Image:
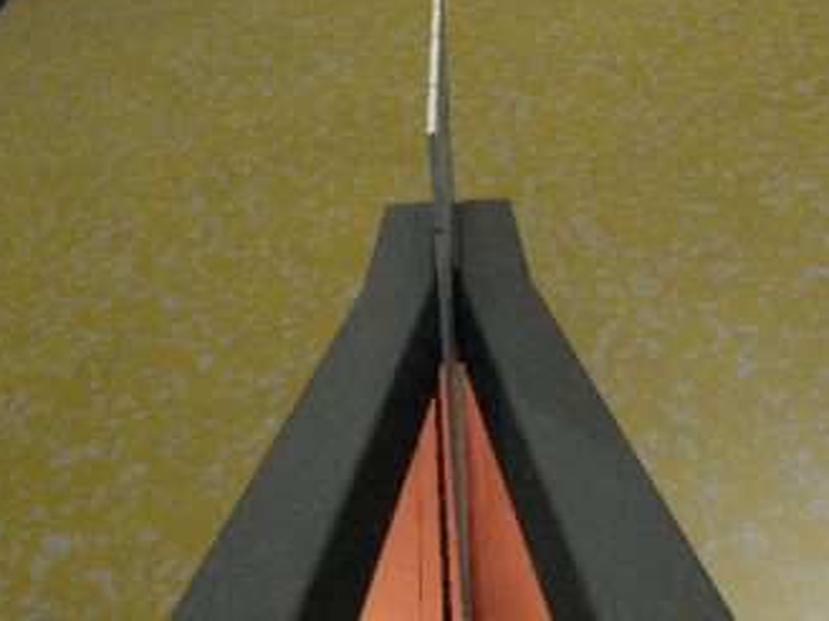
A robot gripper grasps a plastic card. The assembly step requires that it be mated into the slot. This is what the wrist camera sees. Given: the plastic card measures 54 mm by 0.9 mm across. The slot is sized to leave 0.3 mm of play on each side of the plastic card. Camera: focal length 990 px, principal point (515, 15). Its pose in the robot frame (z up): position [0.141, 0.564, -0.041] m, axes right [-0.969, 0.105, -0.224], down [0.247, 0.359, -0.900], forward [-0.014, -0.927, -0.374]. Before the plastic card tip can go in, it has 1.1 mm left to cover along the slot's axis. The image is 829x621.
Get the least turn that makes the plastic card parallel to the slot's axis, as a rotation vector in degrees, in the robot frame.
[2, 11, 0]
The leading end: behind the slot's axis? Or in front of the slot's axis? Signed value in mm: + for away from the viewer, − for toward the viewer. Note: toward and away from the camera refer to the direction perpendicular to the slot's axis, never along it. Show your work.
Leading end at (464, 486), slot at (441, 489)
Gap along the axis ≈ 1.1 mm
Pushed straight in, it lands at (466, 491)
Its miss has a component of 11.1 px toward the viewer
Scale that way ≈ 4.49 px/mm
Offset = 11.1 / 4.49 = 2.5 mm
=> -2.5
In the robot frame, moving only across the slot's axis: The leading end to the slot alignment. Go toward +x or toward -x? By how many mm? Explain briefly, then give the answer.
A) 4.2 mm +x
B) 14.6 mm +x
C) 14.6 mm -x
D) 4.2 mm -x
Move to the right ≈ -3.8 mm, along [-0.98, -0.21, 0.00]
Move away from the viewer ≈ 2.5 mm, along [0.21, -0.98, 0.00]
x: -3.8 × -0.98 + 2.5 × 0.21 = 4.2 mm
=> A
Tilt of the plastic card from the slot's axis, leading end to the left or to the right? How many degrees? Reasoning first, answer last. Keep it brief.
Leading end at (464, 486)
50 mm back along its center line: (449, 247)
If it were straight, that would be at (385, 250)
The difference has a component of 60.6 px to the right
At about 6.68 px/mm, that's 60.6 / 6.68 = 9.1 mm
Its top leans asin(9.1 / 50) = 10° that way, so its leading end points to the left
=> Left, 10°
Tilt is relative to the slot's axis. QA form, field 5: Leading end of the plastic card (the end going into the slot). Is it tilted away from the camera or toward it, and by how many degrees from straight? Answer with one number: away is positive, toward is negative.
5°
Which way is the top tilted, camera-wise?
Toward the camera.
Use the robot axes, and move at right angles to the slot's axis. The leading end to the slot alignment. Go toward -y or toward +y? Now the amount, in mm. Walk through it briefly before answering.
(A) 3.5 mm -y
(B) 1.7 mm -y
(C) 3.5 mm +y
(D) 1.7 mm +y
Move to the right ≈ -3.8 mm, along [-0.98, -0.21, 0.00]
Move away from the viewer ≈ 2.5 mm, along [0.21, -0.98, 0.00]
y: -3.8 × -0.21 + 2.5 × -0.98 = -1.7 mm
=> B
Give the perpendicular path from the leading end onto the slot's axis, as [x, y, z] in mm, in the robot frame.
[4.3, -1.6, 0.0]
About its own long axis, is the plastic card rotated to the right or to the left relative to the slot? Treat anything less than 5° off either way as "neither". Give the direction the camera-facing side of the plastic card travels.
neither
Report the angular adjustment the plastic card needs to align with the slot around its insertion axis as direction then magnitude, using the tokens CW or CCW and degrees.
CCW 3
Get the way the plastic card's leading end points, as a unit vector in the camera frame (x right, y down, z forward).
[0.03, 0.91, 0.40]
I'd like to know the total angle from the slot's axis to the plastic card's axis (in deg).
12°
